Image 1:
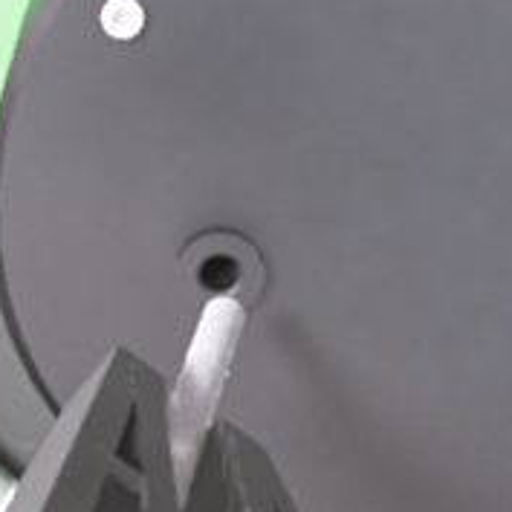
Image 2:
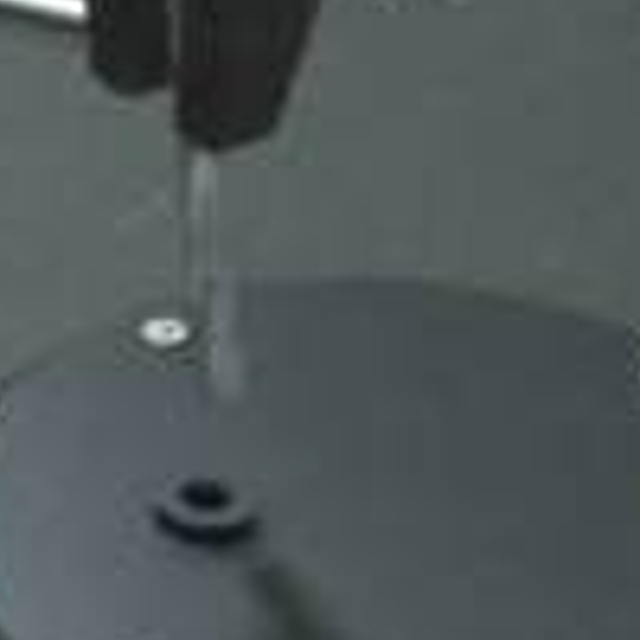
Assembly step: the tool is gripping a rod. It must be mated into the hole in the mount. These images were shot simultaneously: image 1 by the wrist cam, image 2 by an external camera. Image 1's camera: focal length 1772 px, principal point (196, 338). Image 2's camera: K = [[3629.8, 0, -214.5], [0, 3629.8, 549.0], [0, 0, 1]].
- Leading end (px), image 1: (224, 315)
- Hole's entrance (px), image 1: (219, 275)
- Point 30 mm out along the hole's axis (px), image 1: (230, 392)
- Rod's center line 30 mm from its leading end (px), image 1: (181, 436)
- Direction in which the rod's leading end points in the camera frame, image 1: [0.14, -0.36, 0.92]
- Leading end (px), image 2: (219, 391)
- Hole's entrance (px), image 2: (206, 495)
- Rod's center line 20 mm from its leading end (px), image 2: (204, 196)
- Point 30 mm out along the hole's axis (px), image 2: (236, 220)
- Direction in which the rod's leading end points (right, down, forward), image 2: [0.13, 0.84, 0.53]
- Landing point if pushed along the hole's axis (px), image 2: (207, 494)
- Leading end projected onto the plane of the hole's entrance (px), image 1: (220, 274)
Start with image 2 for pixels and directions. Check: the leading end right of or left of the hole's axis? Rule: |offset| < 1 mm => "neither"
neither
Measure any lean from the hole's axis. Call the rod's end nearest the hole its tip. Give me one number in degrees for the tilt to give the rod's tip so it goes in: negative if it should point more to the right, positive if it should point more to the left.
+9°
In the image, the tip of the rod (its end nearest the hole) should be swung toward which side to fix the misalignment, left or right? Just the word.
left
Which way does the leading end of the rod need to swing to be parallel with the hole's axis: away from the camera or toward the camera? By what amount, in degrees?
Away, 3°
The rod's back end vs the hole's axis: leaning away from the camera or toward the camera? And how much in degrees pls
Away, 3°
